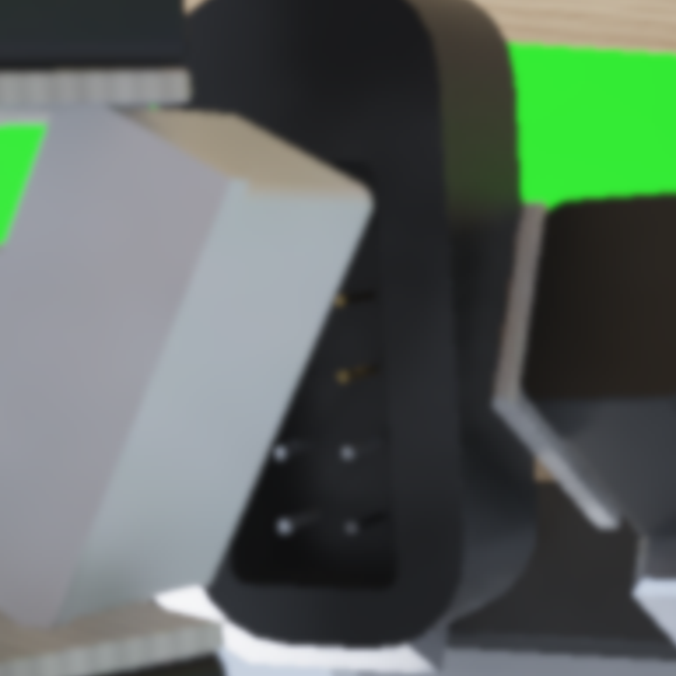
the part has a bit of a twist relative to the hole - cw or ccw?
cw
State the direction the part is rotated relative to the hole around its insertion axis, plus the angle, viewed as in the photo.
clockwise, 29°
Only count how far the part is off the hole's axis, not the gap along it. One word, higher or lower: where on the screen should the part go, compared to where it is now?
lower
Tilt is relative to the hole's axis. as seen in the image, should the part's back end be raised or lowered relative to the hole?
it should be lowered.
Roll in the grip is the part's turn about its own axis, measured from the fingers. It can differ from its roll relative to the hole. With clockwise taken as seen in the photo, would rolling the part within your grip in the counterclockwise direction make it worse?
No
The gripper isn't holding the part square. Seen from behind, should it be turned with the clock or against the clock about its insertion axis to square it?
It should be turned against the clock.
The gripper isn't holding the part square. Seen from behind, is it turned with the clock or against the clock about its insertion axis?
It's turned with the clock.
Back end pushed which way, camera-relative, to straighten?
Toward the camera.
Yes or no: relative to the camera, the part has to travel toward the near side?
Yes
